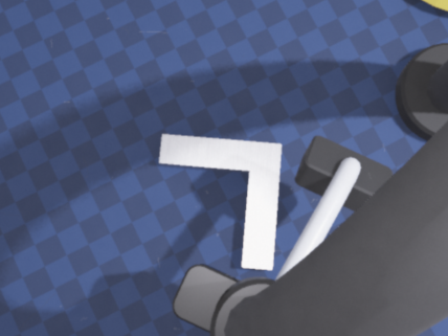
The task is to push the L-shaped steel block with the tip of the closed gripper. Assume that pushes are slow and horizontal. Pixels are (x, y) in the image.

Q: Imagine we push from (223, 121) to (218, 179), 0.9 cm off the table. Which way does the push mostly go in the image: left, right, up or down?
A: down

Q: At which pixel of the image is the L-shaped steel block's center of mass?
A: (238, 183)

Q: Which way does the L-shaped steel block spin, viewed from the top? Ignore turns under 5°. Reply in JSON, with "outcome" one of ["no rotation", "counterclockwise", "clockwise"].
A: {"outcome": "counterclockwise"}
